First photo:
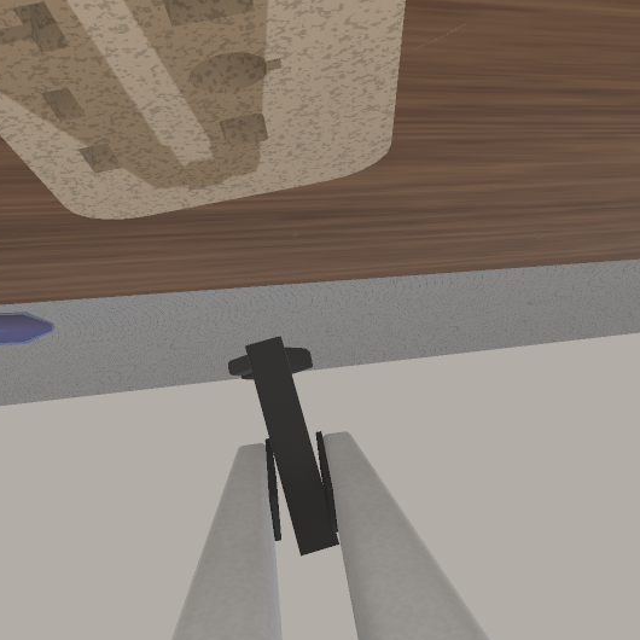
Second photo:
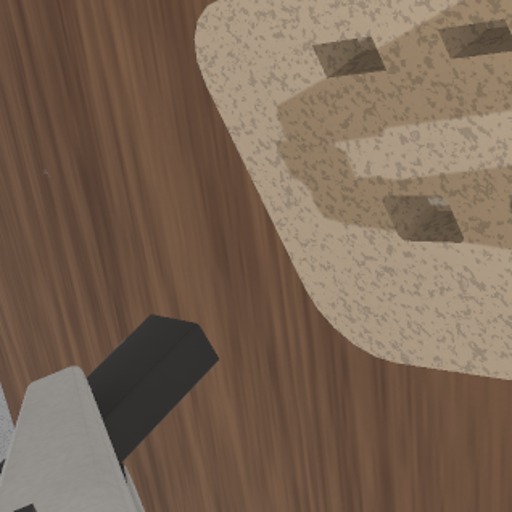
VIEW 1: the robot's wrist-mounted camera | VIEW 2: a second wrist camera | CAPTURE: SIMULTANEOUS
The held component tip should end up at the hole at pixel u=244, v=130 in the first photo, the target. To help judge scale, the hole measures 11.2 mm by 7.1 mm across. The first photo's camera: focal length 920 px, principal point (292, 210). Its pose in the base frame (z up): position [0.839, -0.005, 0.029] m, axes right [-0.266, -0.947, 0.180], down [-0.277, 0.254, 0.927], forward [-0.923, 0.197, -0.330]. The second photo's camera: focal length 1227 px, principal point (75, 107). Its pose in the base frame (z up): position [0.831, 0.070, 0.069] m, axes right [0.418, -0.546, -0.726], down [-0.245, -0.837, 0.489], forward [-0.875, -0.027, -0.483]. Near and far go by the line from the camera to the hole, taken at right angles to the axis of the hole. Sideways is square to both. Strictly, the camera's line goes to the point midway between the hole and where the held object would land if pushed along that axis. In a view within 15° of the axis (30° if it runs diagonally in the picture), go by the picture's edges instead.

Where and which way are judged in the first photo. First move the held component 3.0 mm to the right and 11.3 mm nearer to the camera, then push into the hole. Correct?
No. Tilt the held component's back end 5° to the left, pivoting on its tip. Twist it 3° anticlockwise, as seen from its back end. Then make that move, and slide it straight in.

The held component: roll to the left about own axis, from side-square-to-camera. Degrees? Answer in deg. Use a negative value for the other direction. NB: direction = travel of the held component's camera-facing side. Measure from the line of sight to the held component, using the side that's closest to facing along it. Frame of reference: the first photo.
-1

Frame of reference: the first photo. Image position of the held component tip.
(264, 346)

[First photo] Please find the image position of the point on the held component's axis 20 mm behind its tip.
(297, 469)

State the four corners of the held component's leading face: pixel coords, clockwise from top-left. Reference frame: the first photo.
(244, 345), (281, 335), (282, 348), (248, 357)

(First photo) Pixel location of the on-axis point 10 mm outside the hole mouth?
(254, 186)

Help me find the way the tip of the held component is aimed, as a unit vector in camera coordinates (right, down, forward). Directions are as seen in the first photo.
[-0.27, -0.91, 0.33]

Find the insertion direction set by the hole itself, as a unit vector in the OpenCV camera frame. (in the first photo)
[-0.18, -0.93, 0.33]

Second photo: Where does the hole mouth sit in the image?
(422, 218)

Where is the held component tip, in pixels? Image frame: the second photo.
(183, 336)

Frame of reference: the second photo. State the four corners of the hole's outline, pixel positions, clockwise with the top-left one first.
(379, 195), (444, 195), (466, 243), (400, 240)

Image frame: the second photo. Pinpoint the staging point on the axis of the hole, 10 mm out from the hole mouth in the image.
(375, 260)

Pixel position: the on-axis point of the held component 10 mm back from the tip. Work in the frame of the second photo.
(130, 391)

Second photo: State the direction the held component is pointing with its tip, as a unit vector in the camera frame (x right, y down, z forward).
[0.68, -0.57, 0.46]

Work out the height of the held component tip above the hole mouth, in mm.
33.5 mm

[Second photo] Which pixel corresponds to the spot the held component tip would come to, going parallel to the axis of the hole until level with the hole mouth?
(350, 195)

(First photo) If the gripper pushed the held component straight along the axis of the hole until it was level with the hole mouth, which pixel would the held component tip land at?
(231, 160)

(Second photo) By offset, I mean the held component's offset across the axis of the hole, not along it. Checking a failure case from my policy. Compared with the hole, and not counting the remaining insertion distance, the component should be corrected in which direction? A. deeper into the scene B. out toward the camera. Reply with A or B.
B

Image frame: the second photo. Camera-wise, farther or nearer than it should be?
Farther
